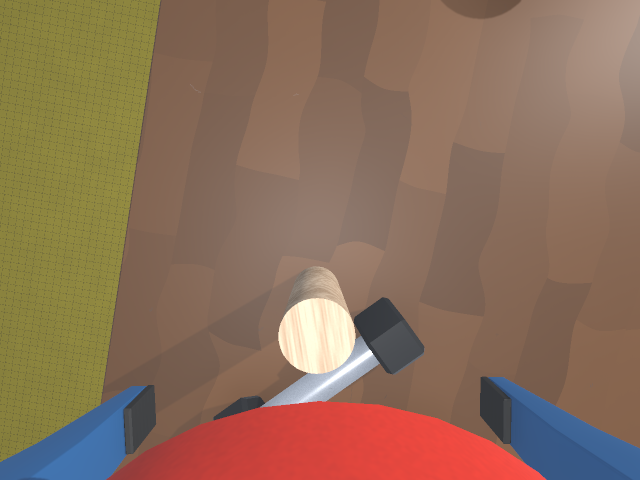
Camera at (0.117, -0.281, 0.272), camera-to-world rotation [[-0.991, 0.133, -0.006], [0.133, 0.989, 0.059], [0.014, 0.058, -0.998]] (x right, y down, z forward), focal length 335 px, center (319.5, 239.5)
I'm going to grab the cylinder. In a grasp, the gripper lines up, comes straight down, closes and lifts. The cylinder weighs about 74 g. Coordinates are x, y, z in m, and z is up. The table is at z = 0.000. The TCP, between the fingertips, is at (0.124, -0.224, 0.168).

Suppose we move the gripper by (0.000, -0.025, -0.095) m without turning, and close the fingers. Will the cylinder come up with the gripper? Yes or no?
No

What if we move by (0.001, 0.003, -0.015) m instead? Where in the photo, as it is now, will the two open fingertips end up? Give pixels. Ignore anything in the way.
(173, 390) and (457, 383)

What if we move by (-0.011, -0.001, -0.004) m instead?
(194, 390) and (506, 382)

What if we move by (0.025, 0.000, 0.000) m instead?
(78, 414) and (403, 406)

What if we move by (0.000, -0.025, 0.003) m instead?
(138, 330) and (475, 322)

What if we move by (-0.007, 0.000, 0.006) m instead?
(168, 412) and (512, 404)

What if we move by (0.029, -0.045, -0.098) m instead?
(172, 248) and (343, 245)

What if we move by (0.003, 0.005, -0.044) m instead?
(197, 361) and (426, 356)

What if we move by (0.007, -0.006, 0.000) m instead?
(130, 388) and (455, 380)
